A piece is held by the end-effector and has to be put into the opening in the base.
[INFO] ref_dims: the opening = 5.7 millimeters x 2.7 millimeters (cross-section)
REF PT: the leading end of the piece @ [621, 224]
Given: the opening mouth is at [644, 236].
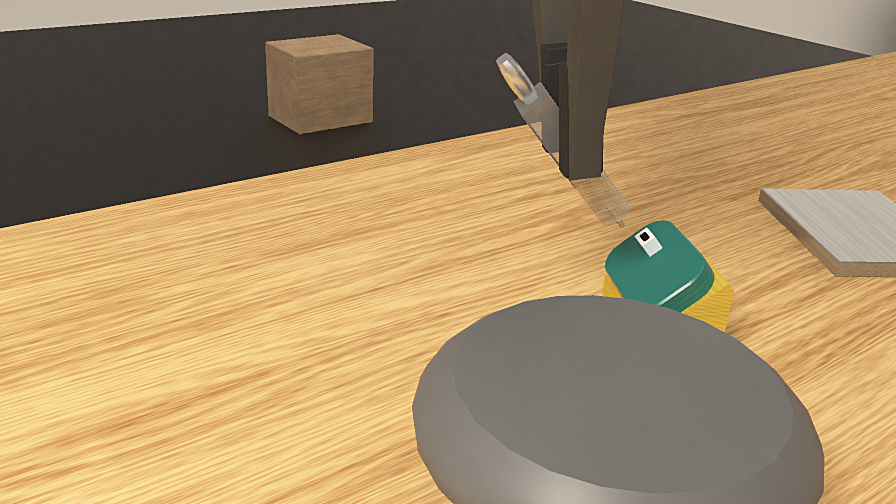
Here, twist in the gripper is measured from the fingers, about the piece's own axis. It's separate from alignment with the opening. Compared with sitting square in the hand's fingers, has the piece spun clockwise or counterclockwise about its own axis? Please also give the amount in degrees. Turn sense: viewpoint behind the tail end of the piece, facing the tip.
Can't tell exactly from this view: probably between 11.0 degrees clockwise and 22.0 degrees counterclockwise. A closer look or another angle would help.
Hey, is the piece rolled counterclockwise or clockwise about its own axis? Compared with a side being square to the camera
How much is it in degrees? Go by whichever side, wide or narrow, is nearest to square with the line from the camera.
Can't tell exactly from this view: somewhere between 8.0 degrees clockwise and 25.0 degrees counterclockwise. I'd look again from closer, or from another side.
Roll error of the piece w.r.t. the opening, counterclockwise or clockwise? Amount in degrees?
Hard to tell from this view: probably between 19.0 degrees clockwise and 13.0 degrees counterclockwise. A closer look or another angle would help.
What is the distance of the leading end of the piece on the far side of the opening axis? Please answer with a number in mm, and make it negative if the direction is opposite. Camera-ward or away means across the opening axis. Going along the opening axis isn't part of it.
-16.1
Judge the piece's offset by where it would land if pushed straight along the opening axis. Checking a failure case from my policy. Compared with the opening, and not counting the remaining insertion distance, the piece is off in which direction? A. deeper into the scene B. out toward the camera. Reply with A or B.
B
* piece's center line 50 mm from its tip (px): [549, 123]
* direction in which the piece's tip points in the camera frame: [0.59, 0.68, 0.44]
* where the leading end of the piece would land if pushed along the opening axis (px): [649, 262]
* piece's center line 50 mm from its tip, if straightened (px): [549, 123]
